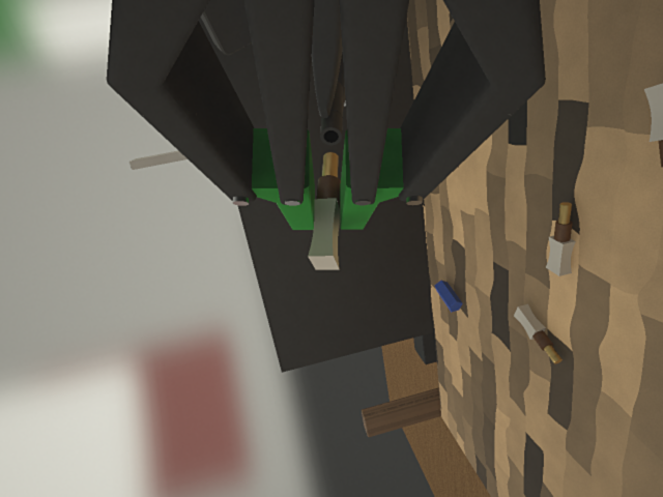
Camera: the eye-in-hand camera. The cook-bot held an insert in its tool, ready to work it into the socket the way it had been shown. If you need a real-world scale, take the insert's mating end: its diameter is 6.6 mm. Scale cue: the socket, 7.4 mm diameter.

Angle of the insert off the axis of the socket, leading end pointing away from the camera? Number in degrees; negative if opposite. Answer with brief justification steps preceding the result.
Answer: If it were straight, the insert would be seen about 41° from end-on
It's seen about 53° from end-on
Its tail end leans 53 - 41 = 12° further from the camera, so its leading end points nearer to the camera
So: -12
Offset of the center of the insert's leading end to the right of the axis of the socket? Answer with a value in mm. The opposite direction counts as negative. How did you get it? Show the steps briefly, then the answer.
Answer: Leading end at (331, 156), socket at (331, 136)
Gap along the axis ≈ 25.6 mm
Pushed straight in, it lands at (332, 120)
Its miss has a component of 0.6 px to the right
Scale that way ≈ 2.07 px/mm
Offset = 0.6 / 2.07 = 0.3 mm
So: 0.3
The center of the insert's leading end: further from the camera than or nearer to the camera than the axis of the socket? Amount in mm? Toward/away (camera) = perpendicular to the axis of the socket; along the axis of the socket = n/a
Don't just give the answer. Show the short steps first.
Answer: Leading end at (331, 156), socket at (331, 136)
Gap along the axis ≈ 25.6 mm
Pushed straight in, it lands at (332, 120)
Its miss has a component of 16.0 px nearer to the camera
Scale that way ≈ 1.73 px/mm
Offset = 16.0 / 1.73 = 9.2 mm
So: Nearer, 9.2 mm
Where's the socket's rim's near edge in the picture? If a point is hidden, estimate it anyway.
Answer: (331, 130)
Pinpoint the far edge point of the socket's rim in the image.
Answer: (330, 142)
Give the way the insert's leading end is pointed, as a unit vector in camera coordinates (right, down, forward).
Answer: [0.05, -0.91, 0.41]
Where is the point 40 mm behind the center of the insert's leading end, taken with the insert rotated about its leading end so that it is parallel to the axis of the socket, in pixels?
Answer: (328, 228)
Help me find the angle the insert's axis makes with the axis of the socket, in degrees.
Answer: 12°
